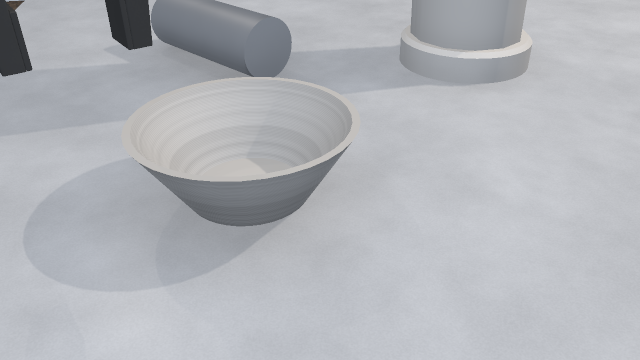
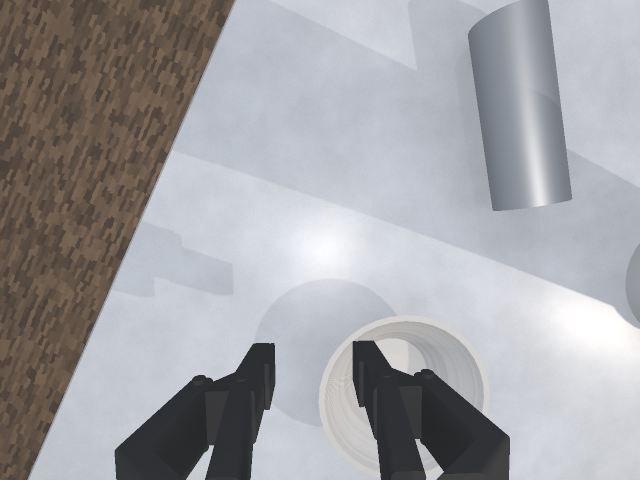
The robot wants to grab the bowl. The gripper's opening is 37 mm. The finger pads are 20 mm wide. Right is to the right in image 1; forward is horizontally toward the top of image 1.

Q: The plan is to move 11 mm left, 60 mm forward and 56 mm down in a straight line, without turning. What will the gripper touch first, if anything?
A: Nothing
